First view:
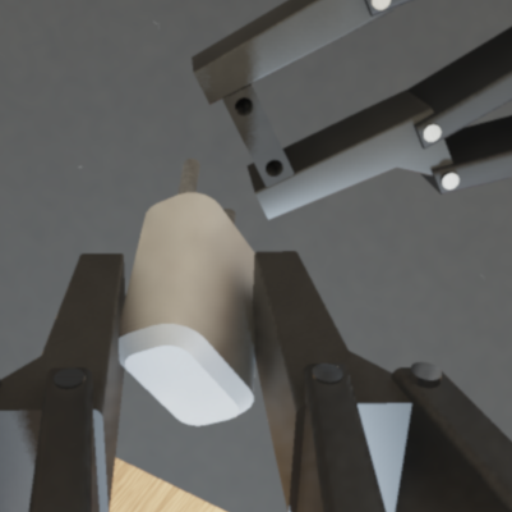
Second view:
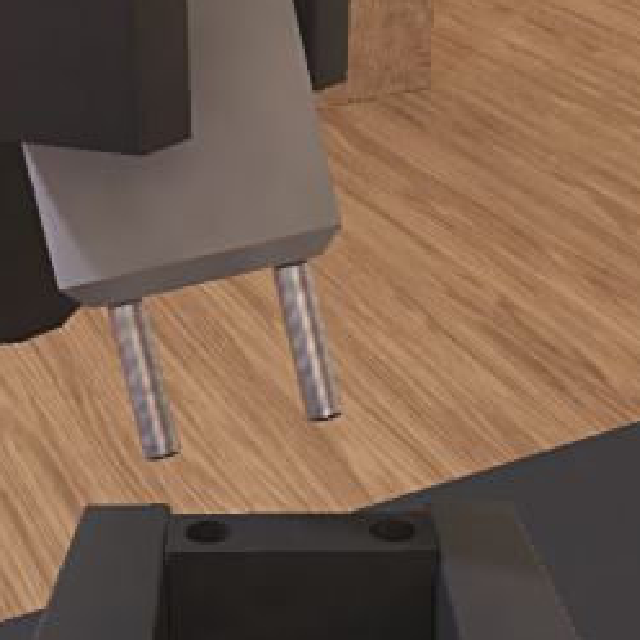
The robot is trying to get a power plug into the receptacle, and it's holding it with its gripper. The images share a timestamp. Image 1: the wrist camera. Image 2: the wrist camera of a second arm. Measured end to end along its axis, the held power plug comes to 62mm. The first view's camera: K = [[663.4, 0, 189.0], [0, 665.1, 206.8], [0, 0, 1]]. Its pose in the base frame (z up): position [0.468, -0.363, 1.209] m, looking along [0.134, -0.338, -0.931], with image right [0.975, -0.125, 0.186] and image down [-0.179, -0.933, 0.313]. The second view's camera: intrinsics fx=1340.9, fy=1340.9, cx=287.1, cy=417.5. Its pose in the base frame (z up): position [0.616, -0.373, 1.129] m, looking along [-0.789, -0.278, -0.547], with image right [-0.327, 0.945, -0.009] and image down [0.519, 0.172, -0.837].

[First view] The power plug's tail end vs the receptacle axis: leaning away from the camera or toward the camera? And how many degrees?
Away, 16 degrees
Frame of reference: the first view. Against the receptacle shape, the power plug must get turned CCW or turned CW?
CW
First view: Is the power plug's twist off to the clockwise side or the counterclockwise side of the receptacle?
counterclockwise
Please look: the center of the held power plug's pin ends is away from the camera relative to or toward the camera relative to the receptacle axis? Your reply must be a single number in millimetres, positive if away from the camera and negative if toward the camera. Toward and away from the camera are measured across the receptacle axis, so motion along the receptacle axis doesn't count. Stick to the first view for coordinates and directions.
9.0
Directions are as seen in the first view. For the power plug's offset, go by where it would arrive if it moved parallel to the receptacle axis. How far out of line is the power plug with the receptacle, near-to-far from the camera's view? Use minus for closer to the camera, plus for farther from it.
+9.0 mm
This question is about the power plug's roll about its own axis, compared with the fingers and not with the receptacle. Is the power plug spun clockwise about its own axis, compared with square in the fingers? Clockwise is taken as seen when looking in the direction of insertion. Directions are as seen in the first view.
No
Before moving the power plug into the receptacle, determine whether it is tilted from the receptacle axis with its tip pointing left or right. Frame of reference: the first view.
Right
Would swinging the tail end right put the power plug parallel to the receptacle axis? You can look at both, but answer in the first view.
Yes
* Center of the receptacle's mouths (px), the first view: (259, 138)
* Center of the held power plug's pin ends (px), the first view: (210, 189)
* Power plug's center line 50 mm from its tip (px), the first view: (189, 339)
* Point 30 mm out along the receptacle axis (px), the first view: (276, 176)
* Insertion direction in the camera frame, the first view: [-0.03, -0.38, 0.92]
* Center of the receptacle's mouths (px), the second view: (300, 531)
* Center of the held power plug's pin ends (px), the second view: (244, 437)
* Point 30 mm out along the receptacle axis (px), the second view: (302, 248)
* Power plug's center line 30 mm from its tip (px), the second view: (182, 177)
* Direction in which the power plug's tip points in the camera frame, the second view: [0.23, 0.97, 0.13]
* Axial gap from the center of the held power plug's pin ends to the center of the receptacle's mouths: 2.7 mm
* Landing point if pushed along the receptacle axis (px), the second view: (244, 458)
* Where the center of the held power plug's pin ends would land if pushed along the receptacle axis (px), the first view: (210, 185)
